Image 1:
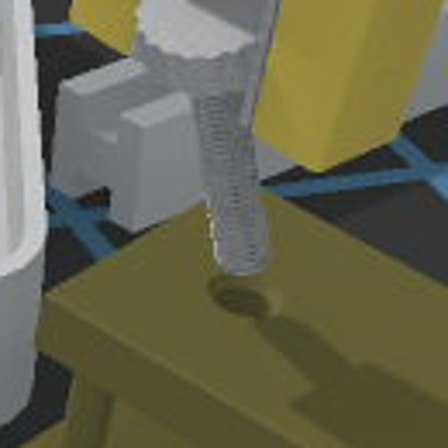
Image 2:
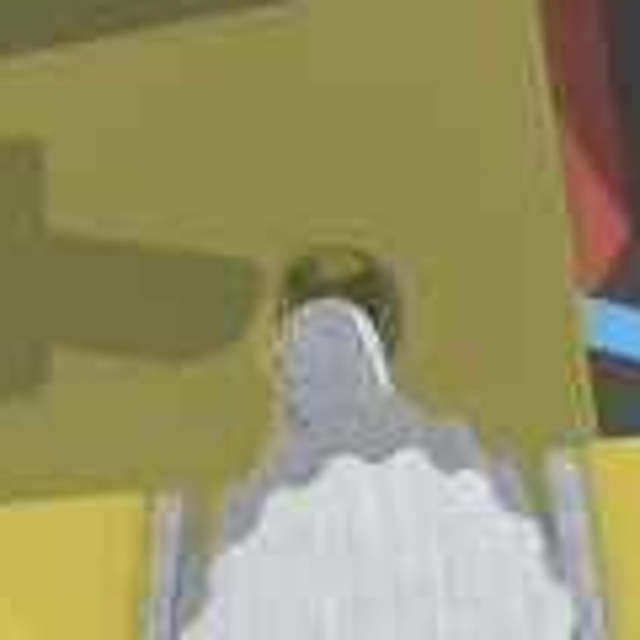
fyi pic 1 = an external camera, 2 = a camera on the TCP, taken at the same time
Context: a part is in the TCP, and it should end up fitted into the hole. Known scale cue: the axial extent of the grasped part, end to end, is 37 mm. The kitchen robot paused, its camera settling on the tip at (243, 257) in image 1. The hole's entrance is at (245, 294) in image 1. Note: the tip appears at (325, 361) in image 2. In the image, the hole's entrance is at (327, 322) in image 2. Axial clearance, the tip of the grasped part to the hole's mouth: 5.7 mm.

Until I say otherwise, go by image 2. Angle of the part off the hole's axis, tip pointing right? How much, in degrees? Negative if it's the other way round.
-3
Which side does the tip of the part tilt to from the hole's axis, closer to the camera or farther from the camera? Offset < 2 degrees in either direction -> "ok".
Farther
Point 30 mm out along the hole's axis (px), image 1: (299, 63)
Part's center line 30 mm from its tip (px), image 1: (212, 59)
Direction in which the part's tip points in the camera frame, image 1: [0.22, 0.76, 0.61]
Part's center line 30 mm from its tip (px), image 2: (364, 621)
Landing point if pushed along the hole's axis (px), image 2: (325, 284)
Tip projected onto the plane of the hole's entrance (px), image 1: (233, 300)
